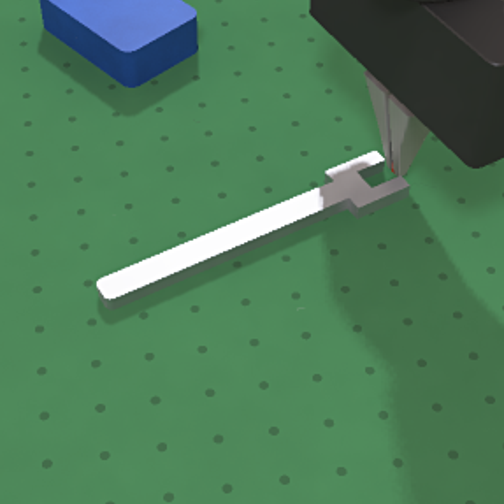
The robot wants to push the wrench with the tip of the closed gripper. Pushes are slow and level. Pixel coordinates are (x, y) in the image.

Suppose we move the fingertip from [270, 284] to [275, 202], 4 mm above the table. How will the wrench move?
It slides along with almost no turn.
